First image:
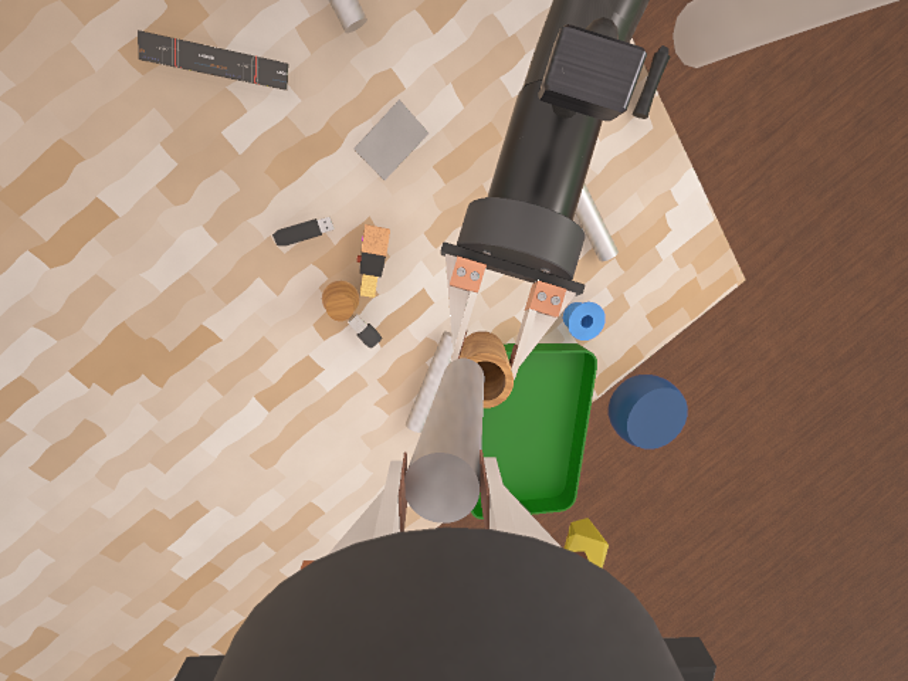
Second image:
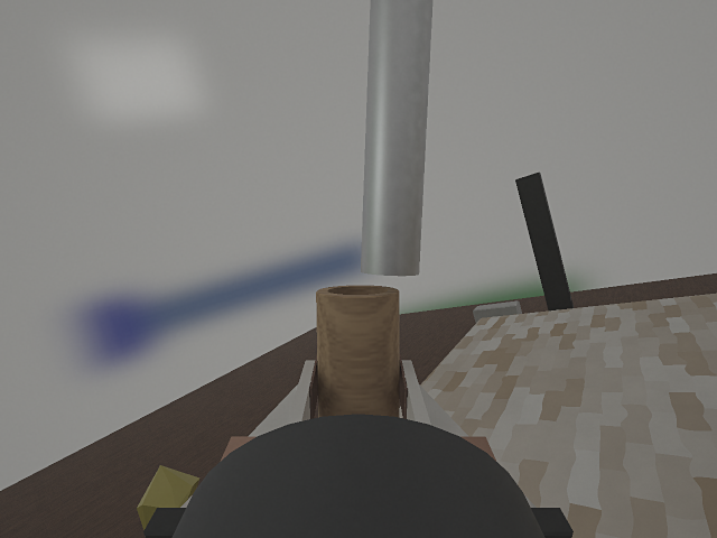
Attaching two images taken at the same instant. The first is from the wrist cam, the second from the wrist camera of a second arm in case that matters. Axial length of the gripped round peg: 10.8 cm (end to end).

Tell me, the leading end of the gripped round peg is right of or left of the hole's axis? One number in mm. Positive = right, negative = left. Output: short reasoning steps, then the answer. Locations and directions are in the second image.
Tip at [389, 272], hole at [357, 290]
Gap along the axis ≈ 6.2 mm
Pushed straight in, it lands at [389, 290]
Its miss has a component of 32.0 px right
Scale that way ≈ 2.81 px/mm
Offset = 32.0 / 2.81 = 11.4 mm
Answer: 11.4

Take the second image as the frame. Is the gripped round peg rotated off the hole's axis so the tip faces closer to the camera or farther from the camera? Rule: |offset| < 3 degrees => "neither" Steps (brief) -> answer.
If it were straight, the gripped round peg would be seen about 85° from end-on
It's seen about 85° from end-on
Its tail end leans 85 - 85 = 0°
Answer: neither

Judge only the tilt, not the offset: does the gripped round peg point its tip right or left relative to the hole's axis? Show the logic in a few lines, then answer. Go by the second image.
Tip at [389, 272]
50 mm back along its center line: [395, 127]
If it were straight, that would be at [389, 127]
The difference has a component of 6.6 px right
At about 2.93 px/mm, that's 6.6 / 2.93 = 2.3 mm
Its tail end leans asin(2.3 / 50) = 3° that way, so its tip points left
Answer: left
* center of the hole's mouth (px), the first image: [484, 381]
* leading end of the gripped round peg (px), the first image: [463, 378]
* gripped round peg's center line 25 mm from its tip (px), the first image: [460, 393]
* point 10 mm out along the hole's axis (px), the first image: [485, 387]
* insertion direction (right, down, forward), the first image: [0.04, -0.21, 0.98]
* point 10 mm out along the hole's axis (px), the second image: [357, 262]
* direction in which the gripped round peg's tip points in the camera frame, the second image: [-0.04, 1.00, 0.09]
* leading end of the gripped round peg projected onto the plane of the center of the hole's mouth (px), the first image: [463, 374]

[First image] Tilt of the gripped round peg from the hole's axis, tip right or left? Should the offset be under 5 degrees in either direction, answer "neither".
neither
